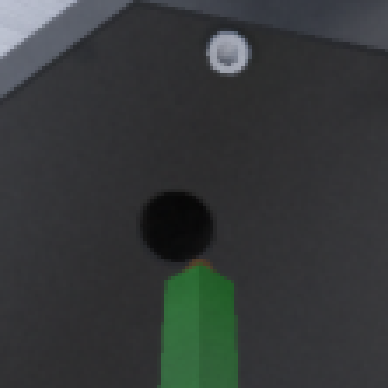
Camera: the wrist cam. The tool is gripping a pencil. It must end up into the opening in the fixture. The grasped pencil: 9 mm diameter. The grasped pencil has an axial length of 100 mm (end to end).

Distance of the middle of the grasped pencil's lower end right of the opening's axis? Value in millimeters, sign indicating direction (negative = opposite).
3.7
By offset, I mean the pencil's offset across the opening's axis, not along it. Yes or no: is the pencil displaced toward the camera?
Yes
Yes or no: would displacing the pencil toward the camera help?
No
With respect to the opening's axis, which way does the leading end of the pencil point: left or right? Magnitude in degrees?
3° left
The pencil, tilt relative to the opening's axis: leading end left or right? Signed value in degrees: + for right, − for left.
-3
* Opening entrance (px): [176, 228]
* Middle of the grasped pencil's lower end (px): [199, 259]
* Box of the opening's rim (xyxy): [140, 192, 213, 263]
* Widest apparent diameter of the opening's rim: 74 px
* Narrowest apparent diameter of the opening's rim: 70 px
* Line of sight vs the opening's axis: 20°
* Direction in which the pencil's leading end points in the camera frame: [-0.03, -0.53, 0.85]
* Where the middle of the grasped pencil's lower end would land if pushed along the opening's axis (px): [212, 177]
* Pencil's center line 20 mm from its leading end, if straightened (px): [189, 323]
